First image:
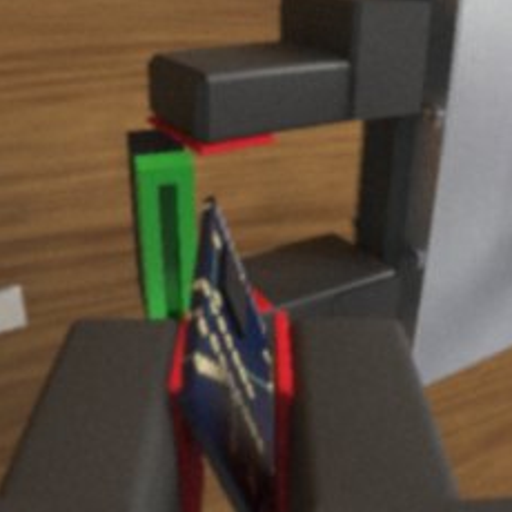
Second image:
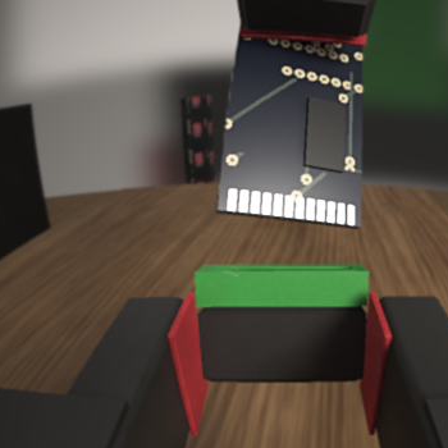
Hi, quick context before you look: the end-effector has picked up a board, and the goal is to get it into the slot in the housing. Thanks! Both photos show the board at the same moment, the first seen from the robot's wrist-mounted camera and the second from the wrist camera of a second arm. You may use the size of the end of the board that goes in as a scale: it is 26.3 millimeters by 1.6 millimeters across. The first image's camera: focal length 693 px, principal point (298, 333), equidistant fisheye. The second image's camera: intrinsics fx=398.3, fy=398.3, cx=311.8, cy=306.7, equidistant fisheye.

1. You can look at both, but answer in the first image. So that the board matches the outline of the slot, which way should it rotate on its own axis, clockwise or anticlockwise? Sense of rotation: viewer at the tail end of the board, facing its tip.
Clockwise
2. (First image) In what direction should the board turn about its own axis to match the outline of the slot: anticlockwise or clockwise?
Clockwise
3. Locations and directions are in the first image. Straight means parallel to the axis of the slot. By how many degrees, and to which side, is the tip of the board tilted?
12.6° to the right
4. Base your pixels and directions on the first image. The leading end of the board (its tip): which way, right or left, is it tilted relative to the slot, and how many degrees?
Right, 12.6°
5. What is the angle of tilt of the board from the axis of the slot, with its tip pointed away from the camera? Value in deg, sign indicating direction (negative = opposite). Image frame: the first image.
7.4
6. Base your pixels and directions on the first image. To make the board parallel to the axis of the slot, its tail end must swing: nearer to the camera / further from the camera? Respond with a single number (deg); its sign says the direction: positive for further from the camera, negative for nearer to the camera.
7.4
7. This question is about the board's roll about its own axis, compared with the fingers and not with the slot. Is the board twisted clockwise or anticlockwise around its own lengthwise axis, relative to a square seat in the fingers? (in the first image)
Anticlockwise
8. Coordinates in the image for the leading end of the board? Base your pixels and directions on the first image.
(237, 268)
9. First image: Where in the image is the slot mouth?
(171, 259)
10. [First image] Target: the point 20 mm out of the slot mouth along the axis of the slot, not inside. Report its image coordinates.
(193, 321)
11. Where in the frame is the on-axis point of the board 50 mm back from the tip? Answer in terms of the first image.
(235, 488)
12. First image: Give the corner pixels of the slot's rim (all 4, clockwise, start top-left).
(157, 185), (177, 182), (184, 326), (167, 329)
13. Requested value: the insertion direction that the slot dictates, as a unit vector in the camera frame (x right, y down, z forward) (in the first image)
[-0.31, -0.54, 0.78]
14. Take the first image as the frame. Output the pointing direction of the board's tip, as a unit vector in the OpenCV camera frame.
[-0.07, -0.52, 0.85]
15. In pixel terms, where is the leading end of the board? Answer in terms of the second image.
(291, 219)
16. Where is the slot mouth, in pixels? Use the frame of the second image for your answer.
(281, 267)
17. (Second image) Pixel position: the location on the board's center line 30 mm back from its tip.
(300, 74)
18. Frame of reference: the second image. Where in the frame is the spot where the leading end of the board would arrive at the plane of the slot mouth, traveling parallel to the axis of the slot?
(291, 275)
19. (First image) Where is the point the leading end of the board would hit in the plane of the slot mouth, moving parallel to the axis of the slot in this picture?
(223, 242)
